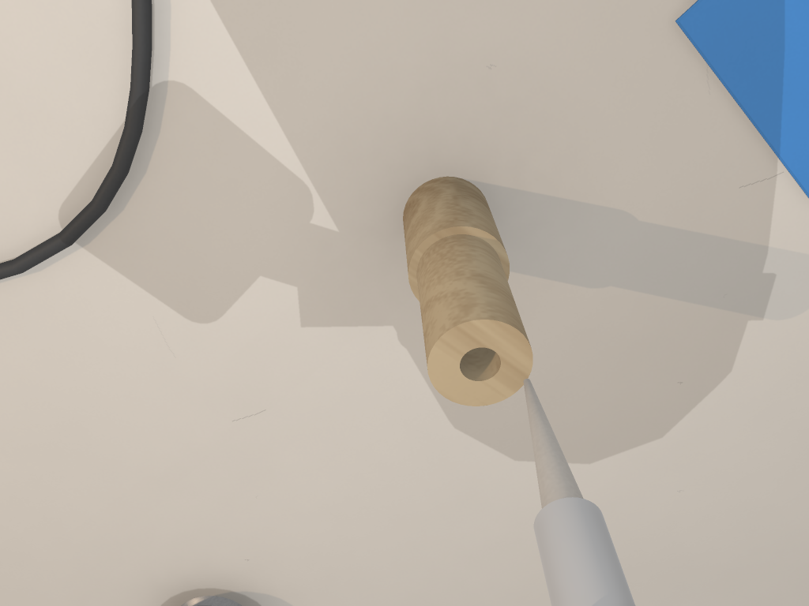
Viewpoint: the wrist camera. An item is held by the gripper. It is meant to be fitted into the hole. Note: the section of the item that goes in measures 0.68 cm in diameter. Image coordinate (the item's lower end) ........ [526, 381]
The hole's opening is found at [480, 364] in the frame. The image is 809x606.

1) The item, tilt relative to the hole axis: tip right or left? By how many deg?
1.0° right
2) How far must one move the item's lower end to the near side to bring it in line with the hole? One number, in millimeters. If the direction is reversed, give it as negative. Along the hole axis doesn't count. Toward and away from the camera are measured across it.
6
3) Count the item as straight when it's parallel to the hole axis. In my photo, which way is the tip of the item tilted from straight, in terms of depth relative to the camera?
Away from the camera
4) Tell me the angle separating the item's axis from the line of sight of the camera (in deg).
34.1
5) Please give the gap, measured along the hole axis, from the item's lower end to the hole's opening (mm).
1
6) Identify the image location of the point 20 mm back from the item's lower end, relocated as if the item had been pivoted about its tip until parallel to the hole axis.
[549, 452]
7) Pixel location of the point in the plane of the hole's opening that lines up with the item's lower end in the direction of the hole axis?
[525, 377]
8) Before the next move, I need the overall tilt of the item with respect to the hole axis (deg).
4.6
